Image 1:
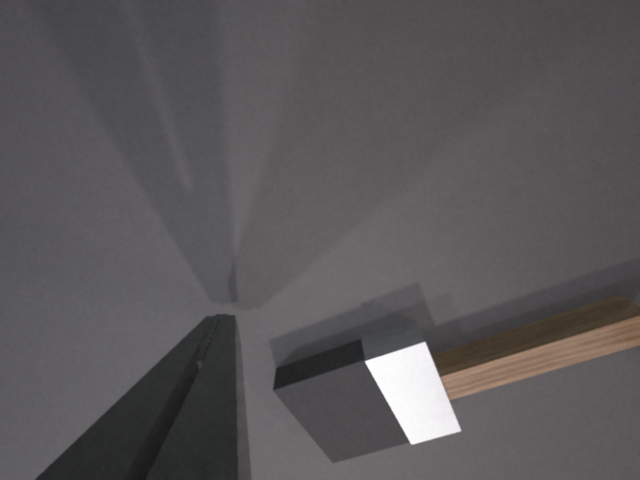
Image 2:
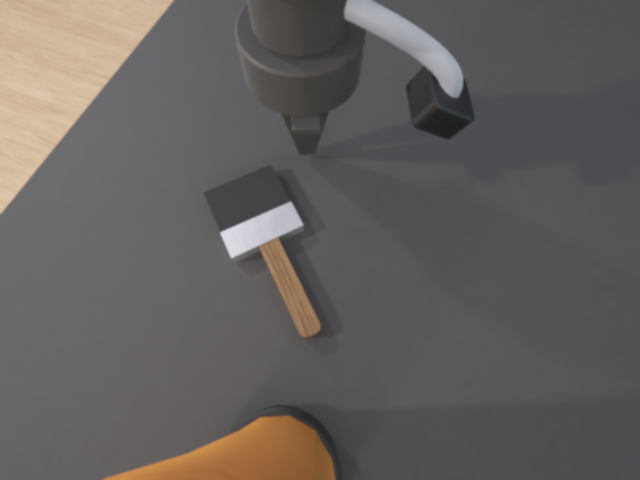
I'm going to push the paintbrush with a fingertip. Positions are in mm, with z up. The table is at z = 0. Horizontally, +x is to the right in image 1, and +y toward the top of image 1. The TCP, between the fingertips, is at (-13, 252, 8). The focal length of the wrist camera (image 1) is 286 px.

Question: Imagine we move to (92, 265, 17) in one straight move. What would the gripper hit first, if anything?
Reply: Nothing

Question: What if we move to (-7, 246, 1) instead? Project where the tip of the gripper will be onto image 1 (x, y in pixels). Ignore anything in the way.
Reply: (245, 325)

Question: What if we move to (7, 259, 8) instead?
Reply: (272, 313)
